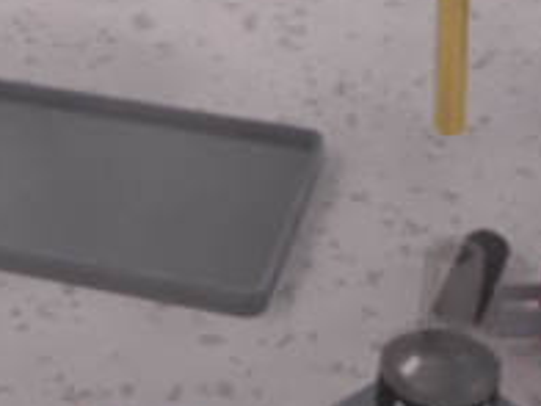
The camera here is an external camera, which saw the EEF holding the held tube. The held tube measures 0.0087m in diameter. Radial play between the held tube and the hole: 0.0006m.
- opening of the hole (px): (455,252)
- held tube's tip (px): (449,127)
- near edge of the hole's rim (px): (454,263)
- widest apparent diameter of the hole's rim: 36 px
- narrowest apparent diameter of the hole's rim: 22 px
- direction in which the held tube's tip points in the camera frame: [0.12, 0.77, 0.62]
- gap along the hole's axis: 19.0 mm
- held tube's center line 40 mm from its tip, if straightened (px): (463,8)
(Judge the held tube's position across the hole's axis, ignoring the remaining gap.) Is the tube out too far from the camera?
Yes
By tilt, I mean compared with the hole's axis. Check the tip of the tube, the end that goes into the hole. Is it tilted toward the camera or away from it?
Away from it
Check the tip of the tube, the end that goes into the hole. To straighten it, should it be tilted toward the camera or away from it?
Toward the camera
